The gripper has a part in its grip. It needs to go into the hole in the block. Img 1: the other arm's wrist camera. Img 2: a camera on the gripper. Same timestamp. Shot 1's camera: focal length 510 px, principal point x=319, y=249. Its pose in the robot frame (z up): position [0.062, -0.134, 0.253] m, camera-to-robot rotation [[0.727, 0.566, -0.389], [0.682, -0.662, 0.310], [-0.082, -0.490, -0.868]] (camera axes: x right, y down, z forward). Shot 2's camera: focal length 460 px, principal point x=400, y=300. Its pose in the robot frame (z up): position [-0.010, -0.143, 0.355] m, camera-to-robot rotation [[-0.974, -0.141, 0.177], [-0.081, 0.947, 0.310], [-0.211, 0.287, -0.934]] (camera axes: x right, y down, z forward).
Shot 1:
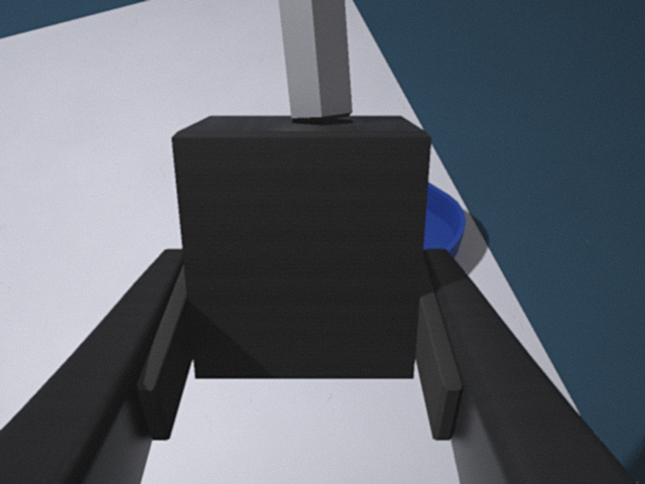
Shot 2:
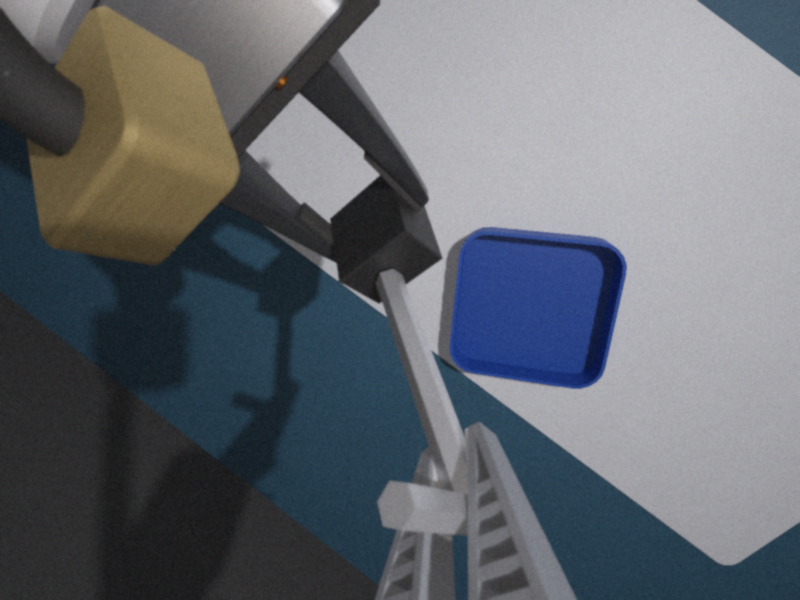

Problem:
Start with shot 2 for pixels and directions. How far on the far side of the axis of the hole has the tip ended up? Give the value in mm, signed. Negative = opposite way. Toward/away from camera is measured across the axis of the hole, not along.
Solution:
0.1
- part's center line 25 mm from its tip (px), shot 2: x=407, y=330
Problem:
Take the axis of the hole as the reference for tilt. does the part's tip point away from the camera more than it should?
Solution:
yes
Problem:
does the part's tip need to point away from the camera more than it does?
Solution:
no
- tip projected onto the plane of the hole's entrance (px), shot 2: x=388, y=276
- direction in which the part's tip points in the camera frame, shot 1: [0.09, 0.94, 0.33]
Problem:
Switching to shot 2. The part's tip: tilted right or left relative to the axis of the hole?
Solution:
left
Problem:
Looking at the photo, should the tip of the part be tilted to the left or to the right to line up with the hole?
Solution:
To the right.
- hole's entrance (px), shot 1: x=322, y=121
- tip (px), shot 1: x=322, y=117
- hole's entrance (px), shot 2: x=388, y=276
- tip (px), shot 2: x=388, y=277
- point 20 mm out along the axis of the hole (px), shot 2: x=398, y=320
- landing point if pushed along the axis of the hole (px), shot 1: x=322, y=121
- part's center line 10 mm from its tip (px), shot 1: x=315, y=42
